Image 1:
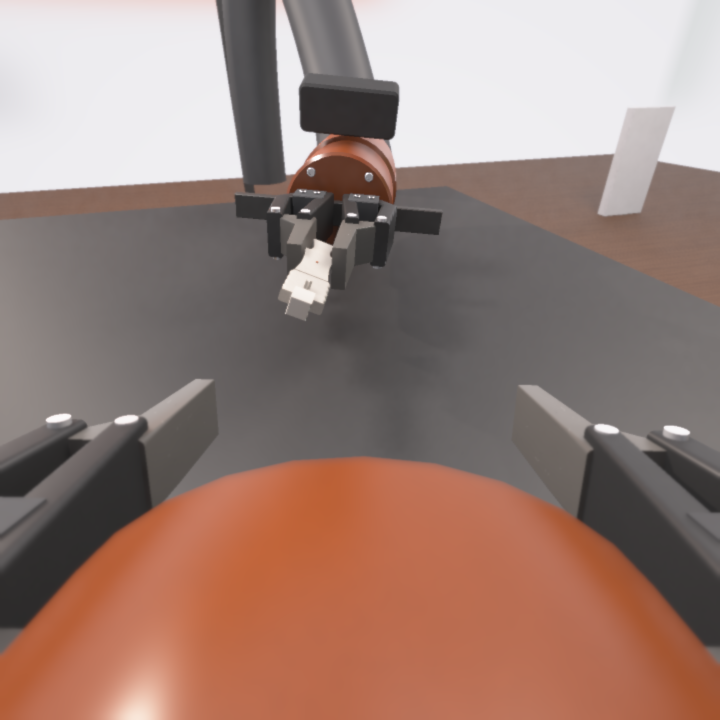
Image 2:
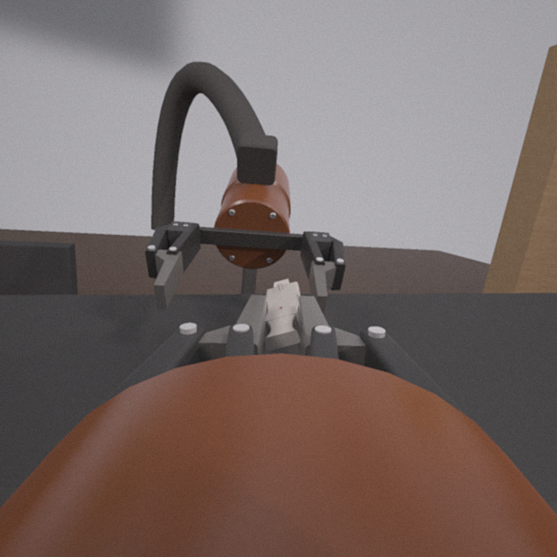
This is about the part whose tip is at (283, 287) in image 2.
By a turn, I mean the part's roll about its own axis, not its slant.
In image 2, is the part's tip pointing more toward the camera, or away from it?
Away
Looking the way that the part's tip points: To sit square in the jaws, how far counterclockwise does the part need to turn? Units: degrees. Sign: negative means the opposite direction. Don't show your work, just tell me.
-17
